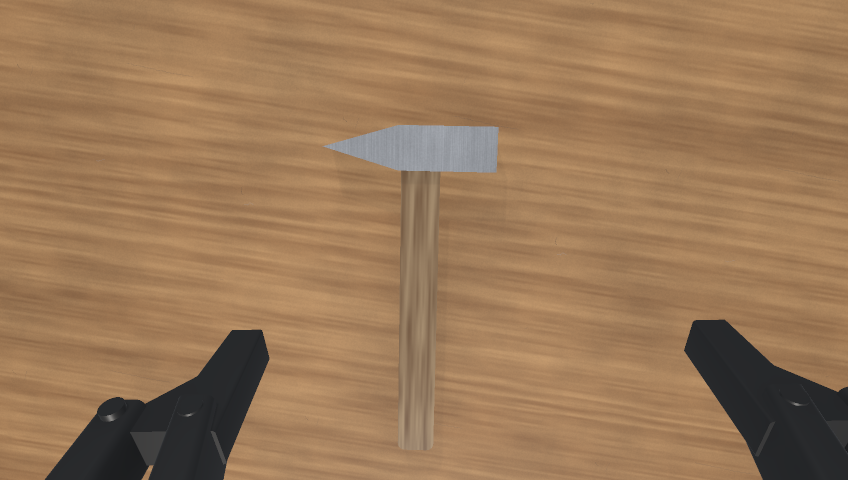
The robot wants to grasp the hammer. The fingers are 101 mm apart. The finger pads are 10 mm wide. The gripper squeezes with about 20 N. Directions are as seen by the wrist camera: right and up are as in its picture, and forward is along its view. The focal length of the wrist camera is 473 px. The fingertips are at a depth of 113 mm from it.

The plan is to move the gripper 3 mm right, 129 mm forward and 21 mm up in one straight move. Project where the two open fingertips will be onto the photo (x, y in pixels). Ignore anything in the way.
(354, 248) and (552, 243)

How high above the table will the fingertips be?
13 mm

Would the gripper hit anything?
No.

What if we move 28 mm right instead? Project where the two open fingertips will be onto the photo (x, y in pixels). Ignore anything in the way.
(381, 345) and (805, 336)

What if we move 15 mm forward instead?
(283, 333) and (657, 325)

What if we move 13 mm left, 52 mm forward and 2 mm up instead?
(279, 307) and (567, 300)

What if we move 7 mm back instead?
(255, 351) and (706, 342)

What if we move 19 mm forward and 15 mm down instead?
(288, 384) and (649, 377)

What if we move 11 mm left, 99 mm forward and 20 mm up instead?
(315, 251) and (540, 245)

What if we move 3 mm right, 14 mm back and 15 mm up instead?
(259, 288) and (739, 277)
